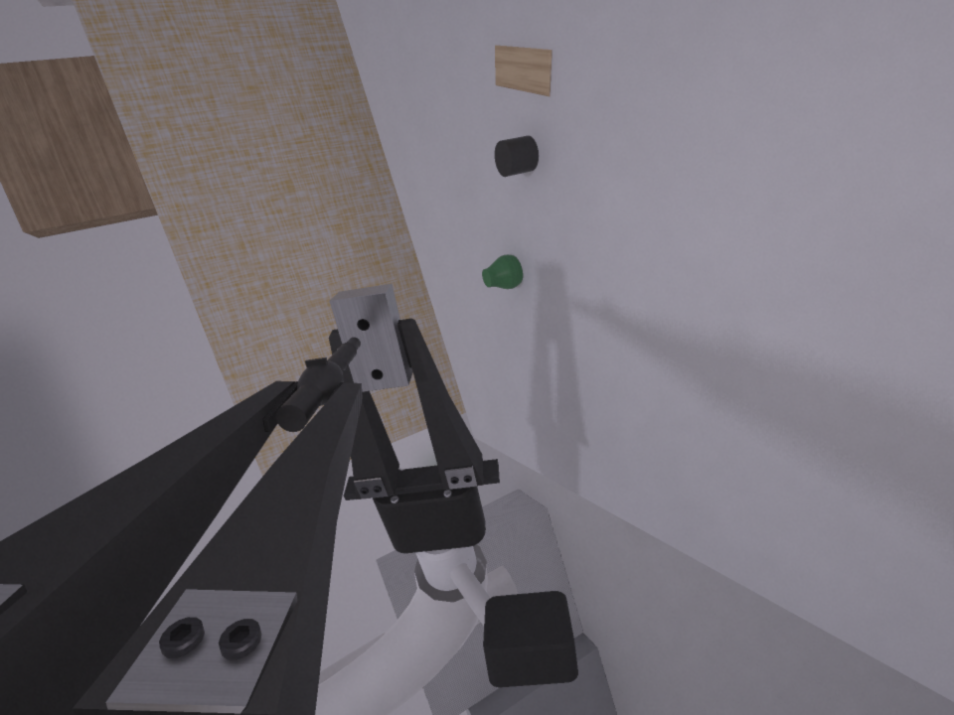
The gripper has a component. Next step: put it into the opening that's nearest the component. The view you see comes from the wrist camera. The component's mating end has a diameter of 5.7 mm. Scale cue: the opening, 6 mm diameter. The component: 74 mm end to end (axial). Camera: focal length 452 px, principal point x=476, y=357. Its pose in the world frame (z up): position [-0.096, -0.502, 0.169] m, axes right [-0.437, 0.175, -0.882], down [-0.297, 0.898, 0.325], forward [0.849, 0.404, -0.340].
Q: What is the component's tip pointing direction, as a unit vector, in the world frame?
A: [0.90, 0.07, -0.44]
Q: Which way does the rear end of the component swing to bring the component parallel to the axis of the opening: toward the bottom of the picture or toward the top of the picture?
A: Down
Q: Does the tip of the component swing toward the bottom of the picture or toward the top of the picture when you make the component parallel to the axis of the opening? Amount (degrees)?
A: 4.3° up
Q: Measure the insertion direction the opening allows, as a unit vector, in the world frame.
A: [0.89, 0.00, -0.46]
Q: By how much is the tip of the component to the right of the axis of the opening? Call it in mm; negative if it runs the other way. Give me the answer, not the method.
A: -1
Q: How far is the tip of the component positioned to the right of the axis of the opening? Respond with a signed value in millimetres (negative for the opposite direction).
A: -1
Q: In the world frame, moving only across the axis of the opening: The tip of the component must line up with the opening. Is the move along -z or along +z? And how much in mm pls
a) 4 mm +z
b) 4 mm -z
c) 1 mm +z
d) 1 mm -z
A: d
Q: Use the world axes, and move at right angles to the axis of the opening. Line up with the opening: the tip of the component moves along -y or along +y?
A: -y
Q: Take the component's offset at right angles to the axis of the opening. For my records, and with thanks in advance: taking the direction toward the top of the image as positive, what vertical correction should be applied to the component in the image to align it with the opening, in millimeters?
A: +4 mm
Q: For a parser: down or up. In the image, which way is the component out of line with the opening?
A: down
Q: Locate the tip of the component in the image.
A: x=354, y=342
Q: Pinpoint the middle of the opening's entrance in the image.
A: x=363, y=324
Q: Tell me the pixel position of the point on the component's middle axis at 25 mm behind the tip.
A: x=338, y=362
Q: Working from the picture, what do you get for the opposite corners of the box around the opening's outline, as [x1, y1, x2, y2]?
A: [357, 319, 369, 330]
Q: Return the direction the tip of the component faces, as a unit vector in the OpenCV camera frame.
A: [0.01, -0.34, 0.94]
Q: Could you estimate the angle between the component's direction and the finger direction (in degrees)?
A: 2.5
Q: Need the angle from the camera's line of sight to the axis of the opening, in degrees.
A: 25.0
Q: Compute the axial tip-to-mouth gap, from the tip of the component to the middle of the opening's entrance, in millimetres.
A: 14
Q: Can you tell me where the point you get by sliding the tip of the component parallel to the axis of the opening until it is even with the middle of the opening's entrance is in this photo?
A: x=362, y=331
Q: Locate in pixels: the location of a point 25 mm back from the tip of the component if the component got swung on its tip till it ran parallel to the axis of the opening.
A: x=338, y=366
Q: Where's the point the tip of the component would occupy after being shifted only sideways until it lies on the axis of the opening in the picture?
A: x=355, y=335
